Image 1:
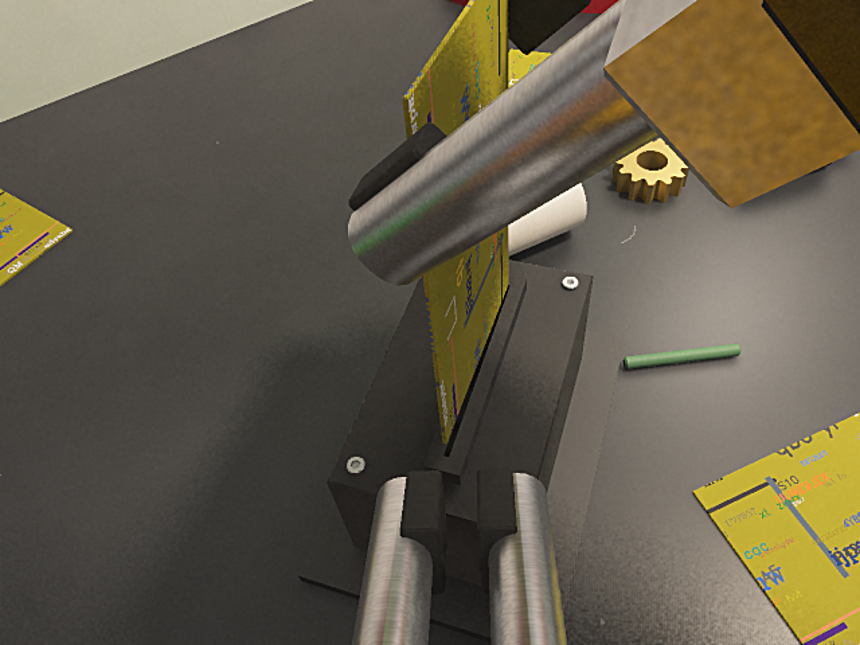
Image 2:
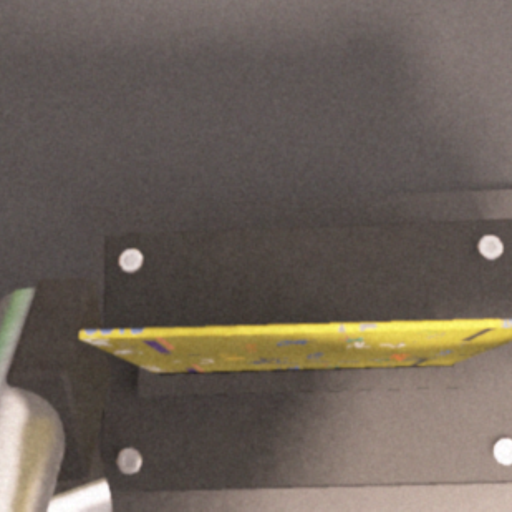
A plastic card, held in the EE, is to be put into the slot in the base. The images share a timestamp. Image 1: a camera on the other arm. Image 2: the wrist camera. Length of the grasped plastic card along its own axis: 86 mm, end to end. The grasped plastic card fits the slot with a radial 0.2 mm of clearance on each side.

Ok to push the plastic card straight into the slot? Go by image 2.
Not yet. Swing the plastic card's back end 5° left, pivoting on its tip. Then slide it straight in.
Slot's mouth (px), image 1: (479, 363)
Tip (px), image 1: (478, 356)
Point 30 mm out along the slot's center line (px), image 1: (475, 285)
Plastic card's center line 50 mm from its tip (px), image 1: (471, 192)
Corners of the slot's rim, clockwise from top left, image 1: (504, 287), (509, 287), (450, 453), (444, 452)
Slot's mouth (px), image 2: (304, 366)
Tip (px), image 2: (303, 366)
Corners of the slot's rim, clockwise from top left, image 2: (163, 367), (447, 358), (448, 366), (163, 374)
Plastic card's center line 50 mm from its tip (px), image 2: (309, 348)
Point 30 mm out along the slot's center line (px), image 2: (293, 362)
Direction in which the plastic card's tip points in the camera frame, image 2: [0.00, 0.32, 0.95]
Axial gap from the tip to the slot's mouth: 3.3 mm
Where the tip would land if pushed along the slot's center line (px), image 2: (304, 366)
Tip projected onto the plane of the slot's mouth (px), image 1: (479, 363)
